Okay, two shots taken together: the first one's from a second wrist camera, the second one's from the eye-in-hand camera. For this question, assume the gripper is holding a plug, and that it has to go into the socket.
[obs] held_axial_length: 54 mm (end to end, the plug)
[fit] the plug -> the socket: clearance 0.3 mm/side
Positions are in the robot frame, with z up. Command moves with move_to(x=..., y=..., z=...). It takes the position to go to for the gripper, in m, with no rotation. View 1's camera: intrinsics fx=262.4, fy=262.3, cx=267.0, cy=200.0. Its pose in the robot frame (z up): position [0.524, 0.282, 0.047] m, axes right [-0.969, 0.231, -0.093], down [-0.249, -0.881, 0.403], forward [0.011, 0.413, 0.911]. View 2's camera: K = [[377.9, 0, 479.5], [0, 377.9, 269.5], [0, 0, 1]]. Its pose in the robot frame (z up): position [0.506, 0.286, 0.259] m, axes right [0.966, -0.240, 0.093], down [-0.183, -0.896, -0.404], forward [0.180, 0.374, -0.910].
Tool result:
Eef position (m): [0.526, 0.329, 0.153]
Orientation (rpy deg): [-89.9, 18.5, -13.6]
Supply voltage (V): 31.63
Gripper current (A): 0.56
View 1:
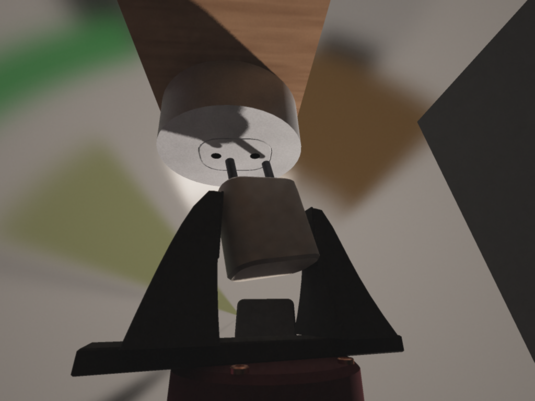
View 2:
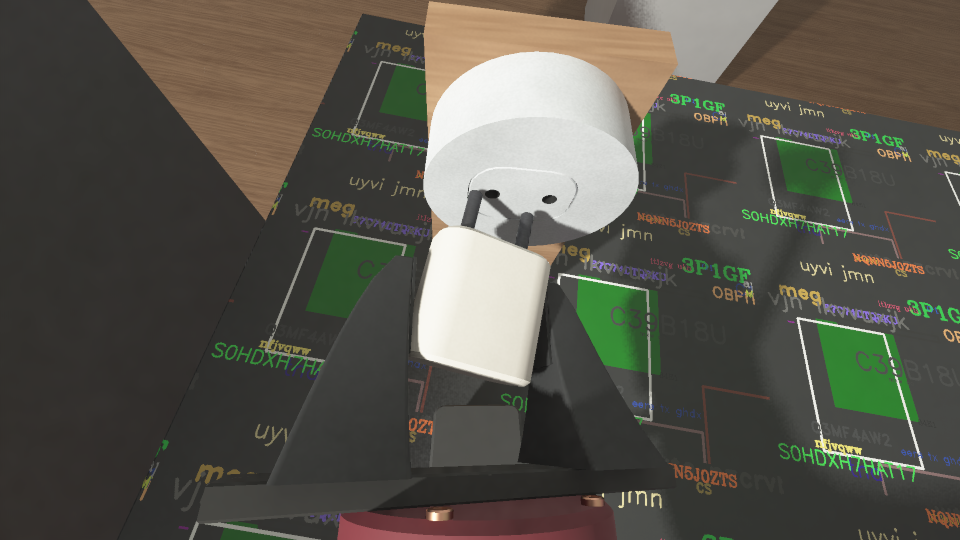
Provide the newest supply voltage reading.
31.63 V
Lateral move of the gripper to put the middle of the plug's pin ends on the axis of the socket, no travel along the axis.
move_to(x=0.532, y=0.327, z=0.153)
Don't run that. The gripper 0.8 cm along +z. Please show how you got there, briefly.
Now at [0.526, 0.329, 0.153]
Move by [0.000, 0.000, 0.008]
x: 0.526 + 0.000 = 0.526
y: 0.329 + 0.000 = 0.329
z: 0.153 + 0.008 = 0.161
So: move_to(x=0.526, y=0.329, z=0.161)
